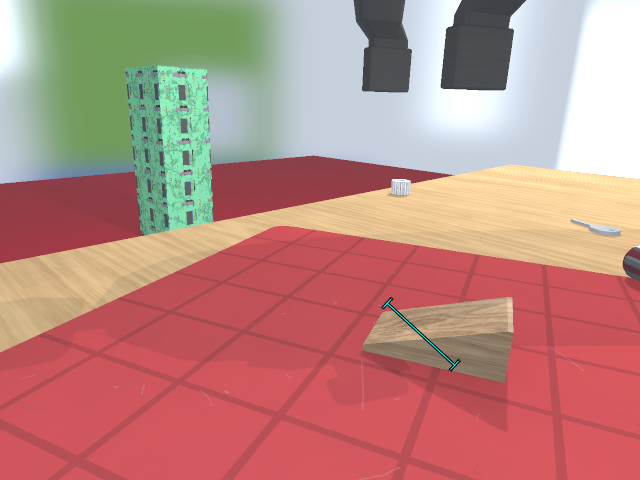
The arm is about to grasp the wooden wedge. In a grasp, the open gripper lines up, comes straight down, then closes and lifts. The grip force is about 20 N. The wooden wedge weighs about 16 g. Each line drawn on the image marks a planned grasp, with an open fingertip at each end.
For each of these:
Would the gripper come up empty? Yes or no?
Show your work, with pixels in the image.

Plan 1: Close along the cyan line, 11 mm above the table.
Open fingertips: (387, 303) and (454, 365)
Way in: clear.
The fingers overlap it by 6 mm from their tips.
They meet a corner or a slope.
That's too steep for friction to hold.
Answer: Yes
